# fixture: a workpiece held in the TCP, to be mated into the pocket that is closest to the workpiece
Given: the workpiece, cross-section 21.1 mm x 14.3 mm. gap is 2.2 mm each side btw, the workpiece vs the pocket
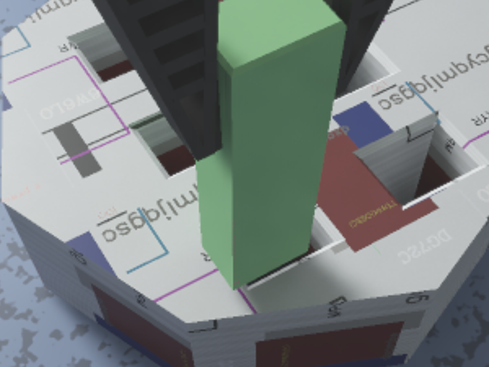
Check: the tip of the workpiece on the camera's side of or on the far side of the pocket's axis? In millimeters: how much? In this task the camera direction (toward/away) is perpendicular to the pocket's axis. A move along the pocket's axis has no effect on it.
camera's side, 8.0 mm

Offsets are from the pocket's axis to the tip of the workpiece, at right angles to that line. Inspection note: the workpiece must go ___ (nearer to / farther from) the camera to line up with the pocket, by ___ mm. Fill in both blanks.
Farther from, 8.0 mm

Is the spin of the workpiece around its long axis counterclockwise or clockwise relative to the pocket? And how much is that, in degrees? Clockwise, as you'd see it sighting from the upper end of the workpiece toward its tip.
counterclockwise, 0.7 degrees

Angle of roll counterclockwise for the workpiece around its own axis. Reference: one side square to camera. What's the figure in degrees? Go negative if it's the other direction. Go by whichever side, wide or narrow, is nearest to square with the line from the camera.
34.2

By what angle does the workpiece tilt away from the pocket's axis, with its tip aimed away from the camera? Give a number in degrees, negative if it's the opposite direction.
2.8

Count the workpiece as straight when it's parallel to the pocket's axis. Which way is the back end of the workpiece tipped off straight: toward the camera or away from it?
The back end is tipped toward the camera.

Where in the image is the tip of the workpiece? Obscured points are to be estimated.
(254, 250)

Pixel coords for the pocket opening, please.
(272, 233)

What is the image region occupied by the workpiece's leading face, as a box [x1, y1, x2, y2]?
[206, 213, 303, 288]

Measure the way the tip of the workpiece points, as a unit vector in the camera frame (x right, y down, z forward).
[-0.03, 0.40, 0.91]

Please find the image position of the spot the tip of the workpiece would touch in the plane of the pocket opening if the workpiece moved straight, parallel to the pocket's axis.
(254, 259)

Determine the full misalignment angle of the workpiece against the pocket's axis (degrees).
3.3 degrees

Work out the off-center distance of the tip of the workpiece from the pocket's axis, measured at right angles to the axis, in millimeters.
9.0 mm
